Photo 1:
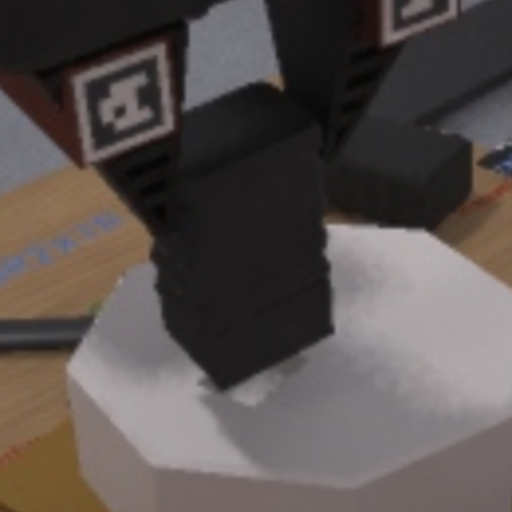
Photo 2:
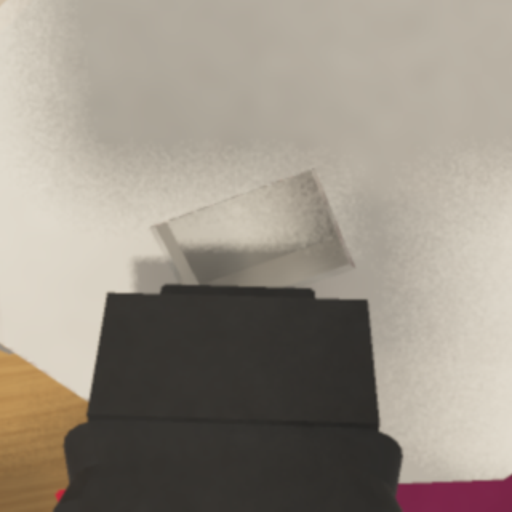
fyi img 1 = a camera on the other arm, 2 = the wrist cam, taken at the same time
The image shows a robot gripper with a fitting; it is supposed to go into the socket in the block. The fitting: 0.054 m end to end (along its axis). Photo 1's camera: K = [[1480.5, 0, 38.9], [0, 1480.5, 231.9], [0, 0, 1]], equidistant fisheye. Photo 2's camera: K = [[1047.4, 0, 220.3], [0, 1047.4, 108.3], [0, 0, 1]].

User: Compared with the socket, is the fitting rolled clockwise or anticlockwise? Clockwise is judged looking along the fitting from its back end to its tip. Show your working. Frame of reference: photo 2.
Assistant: Across its tip, its midline runs from [167, 319] to [308, 323]
Matched to the socket, that would run from [172, 336] to [304, 306]
So it's rolled about 21° clockwise
Answer: clockwise
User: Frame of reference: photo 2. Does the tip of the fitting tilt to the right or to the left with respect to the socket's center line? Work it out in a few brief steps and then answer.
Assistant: Tip at [237, 321]
20 mm back along its center line: [231, 488]
If it were straight, that would be at [255, 469]
The difference has a component of 26.6 px to the left
At about 10.97 px/mm, that's 26.6 / 10.97 = 2.4 mm
Its back end leans asin(2.4 / 20) = 7° that way, so its tip points to the right
Answer: right
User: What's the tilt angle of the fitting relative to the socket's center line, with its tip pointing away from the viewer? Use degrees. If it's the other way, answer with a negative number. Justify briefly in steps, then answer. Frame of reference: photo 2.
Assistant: If it were straight, the fitting would be seen about 41° from end-on
It's seen about 49° from end-on
Its back end leans 49 - 41 = 8° away from the viewer, so its tip points toward the viewer
Answer: -8
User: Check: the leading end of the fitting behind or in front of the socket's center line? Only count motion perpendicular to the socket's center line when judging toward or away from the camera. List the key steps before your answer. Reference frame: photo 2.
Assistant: Photo 2: tip at [237, 321], socket at [254, 248]
Photo 1: tip at [250, 354], socket at [252, 371]
Let g be the gap along the axis, d the offset away from photo 2's camera, and s the offset to the right in photo 2
s ≈ -3.0 mm
In photo 2 it looks 7.4 mm out along the axis: 0.61 g + 0.79 d + 0.02 s = 7.4
In photo 1 it looks 3.3 mm out along the axis: 0.82 g - 0.46 d + 0.34 s = 3.3
Solving: g = 7.4 mm, d = 3.8 mm
Answer: behind
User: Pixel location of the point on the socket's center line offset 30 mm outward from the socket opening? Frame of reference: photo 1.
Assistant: [243, 240]
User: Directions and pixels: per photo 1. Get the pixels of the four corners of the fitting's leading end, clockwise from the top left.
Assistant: [202, 354], [267, 322], [299, 353], [232, 387]
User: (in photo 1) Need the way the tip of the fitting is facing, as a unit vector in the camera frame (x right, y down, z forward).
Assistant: [0.17, 0.77, 0.62]
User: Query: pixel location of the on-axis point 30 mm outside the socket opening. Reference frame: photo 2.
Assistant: [287, 459]
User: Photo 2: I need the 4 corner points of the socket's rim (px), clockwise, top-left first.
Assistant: [155, 229], [311, 172], [350, 266], [202, 318]
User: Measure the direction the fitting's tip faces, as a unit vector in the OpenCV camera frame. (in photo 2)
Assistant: [0.04, -0.61, 0.79]
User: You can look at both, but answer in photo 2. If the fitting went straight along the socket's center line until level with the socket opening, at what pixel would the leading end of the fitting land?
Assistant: [232, 277]
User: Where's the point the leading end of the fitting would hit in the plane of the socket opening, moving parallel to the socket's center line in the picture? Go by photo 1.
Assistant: [252, 385]
